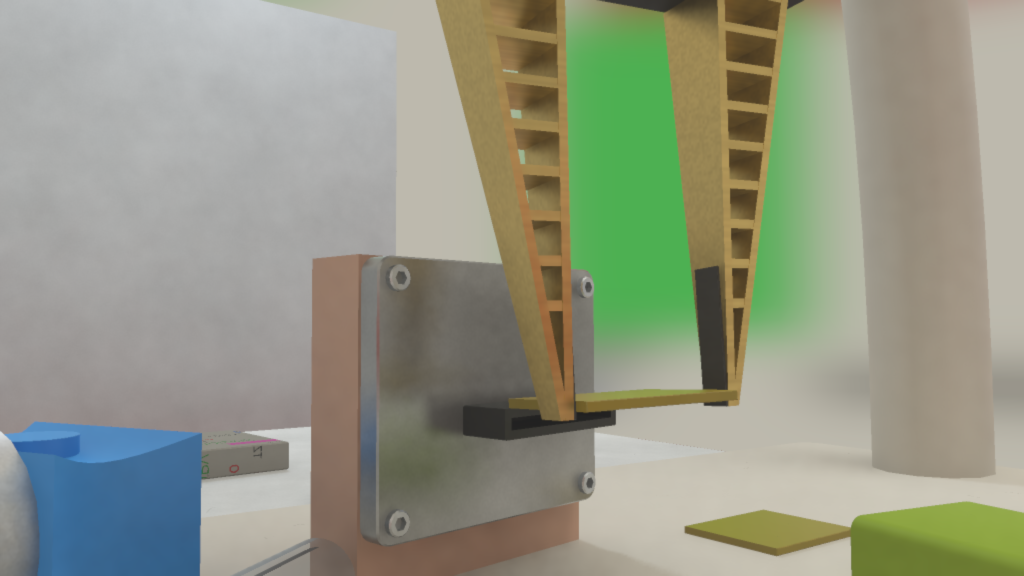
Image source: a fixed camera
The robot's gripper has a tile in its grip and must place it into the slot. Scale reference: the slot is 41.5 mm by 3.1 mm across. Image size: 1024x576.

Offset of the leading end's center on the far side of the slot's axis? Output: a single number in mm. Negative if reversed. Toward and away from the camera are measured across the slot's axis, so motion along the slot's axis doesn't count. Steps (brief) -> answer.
Leading end at [579, 398], slot at [564, 417]
Gap along the axis ≈ 11.8 mm
Pushed straight in, it lands at [544, 395]
Its miss has a component of 21.4 px to the near side
Scale that way ≈ 2.45 px/mm
Offset = 21.4 / 2.45 = 8.7 mm
Final answer: -8.7
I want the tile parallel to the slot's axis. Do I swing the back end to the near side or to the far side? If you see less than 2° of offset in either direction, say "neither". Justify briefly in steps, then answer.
If it were straight, the tile would be seen about 51° from end-on
It's seen about 32° from end-on
Its back end leans 51 - 32 = 19° to the near side, so its leading end points to the far side
Final answer: Far side
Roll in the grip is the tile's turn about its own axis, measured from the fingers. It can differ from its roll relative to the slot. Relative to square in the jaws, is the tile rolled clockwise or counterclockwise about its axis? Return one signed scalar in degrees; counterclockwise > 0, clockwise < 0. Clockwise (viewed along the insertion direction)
0
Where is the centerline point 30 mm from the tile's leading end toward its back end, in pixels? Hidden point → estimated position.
[651, 400]
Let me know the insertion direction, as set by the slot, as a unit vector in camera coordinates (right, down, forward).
[-0.73, 0.03, 0.69]
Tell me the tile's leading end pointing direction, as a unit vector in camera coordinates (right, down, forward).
[-0.46, 0.10, 0.88]
